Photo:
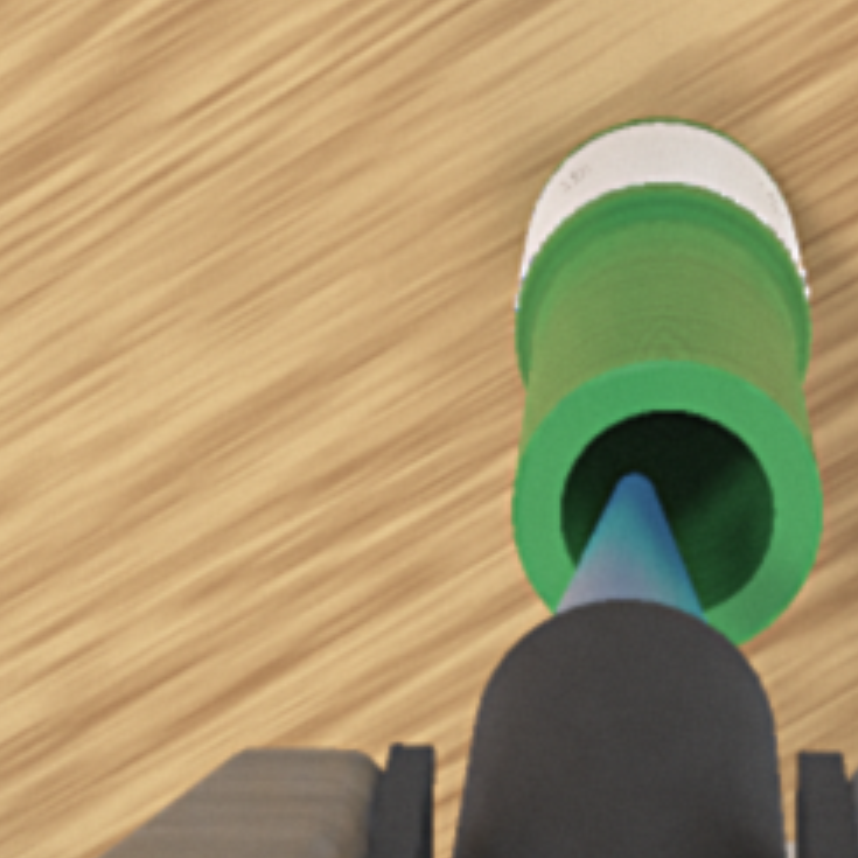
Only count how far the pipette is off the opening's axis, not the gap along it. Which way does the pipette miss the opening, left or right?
left

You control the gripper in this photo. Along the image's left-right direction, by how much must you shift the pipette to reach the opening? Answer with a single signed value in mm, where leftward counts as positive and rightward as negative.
-2 mm

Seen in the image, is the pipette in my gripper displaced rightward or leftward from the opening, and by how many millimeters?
Leftward, 2 mm

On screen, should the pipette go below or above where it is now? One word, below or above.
below

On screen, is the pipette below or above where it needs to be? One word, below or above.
above
